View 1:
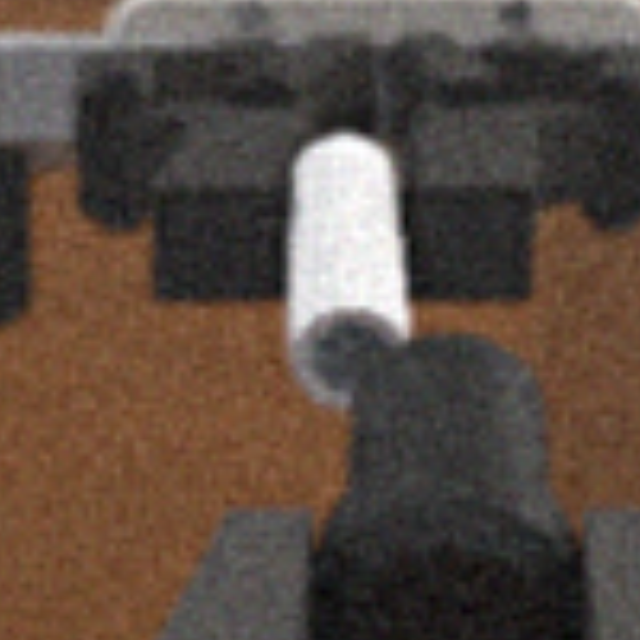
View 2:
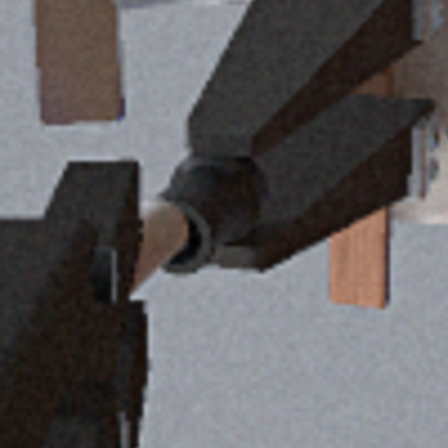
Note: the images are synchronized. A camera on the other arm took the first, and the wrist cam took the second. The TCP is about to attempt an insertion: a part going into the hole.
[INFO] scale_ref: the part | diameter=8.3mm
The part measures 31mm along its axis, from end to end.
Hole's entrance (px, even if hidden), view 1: [447, 415]
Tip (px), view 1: [350, 358]
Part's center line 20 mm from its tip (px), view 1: [345, 238]
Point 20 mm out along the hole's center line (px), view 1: [447, 276]
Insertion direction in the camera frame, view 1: [0.00, 0.42, -0.91]
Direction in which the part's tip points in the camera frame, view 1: [0.05, 0.41, -0.91]
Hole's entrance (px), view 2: [174, 237]
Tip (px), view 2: [160, 227]
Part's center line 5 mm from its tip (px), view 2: [147, 238]
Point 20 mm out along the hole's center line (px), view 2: [124, 287]
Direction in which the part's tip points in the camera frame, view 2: [0.27, -0.30, 0.92]
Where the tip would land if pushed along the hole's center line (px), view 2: [192, 196]
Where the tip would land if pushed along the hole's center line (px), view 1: [343, 457]
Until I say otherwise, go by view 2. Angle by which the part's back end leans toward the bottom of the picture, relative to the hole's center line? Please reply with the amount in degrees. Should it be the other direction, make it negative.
-3
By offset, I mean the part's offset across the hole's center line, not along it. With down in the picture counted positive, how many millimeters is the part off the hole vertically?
-6.9 mm
